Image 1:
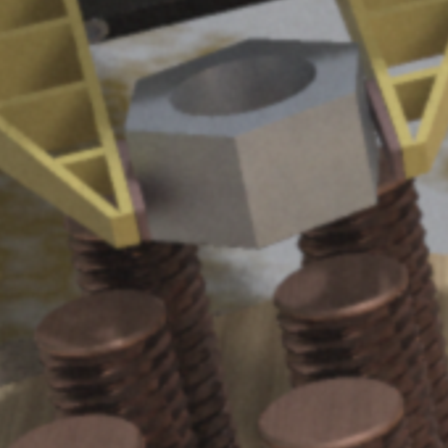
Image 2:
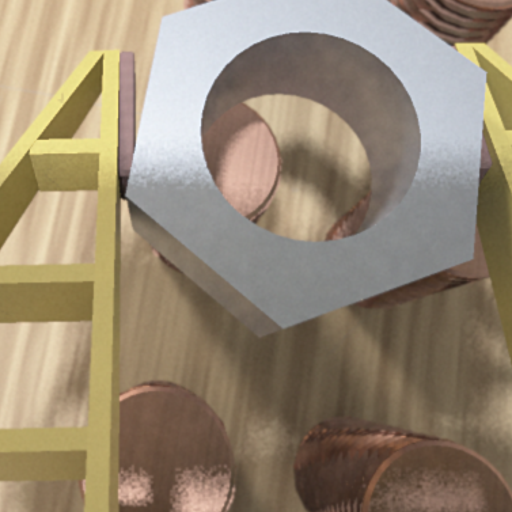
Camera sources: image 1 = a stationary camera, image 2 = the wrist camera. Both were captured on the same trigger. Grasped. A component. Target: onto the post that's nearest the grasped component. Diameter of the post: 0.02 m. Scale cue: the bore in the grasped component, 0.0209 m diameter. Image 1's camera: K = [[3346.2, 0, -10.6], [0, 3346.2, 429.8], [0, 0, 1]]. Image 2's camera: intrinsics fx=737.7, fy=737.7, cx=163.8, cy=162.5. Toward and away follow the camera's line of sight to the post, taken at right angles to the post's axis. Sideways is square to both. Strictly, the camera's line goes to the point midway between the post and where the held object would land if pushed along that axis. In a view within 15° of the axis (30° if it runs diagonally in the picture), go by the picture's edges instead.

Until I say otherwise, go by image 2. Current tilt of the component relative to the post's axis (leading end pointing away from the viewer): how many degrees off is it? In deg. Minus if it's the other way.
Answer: 0.0

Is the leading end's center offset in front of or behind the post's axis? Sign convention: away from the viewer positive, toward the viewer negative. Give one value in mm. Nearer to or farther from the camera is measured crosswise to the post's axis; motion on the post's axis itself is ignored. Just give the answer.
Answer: -2.7

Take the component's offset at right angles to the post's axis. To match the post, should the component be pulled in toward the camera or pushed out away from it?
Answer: Pushed out

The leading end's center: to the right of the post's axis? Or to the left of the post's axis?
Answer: Right

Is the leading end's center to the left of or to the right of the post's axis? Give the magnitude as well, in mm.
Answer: Right, 9.2 mm
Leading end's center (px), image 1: [265, 196]
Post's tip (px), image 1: [339, 281]
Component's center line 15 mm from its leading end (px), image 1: [245, 98]
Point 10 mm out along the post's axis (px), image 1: [326, 217]
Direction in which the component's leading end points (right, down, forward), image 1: [0.22, 0.88, 0.43]
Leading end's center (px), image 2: [282, 178]
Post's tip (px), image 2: [210, 159]
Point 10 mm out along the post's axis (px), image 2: [216, 136]
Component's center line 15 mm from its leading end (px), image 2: [306, 138]
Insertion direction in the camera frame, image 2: [0.00, 0.27, 0.96]
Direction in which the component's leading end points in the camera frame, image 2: [0.00, 0.27, 0.96]
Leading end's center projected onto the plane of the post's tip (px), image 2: [267, 202]
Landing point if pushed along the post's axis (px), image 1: [282, 277]

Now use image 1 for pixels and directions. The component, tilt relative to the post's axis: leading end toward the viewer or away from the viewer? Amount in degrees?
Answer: 0.0 degrees

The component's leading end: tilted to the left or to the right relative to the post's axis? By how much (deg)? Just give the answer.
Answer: 0.0 degrees
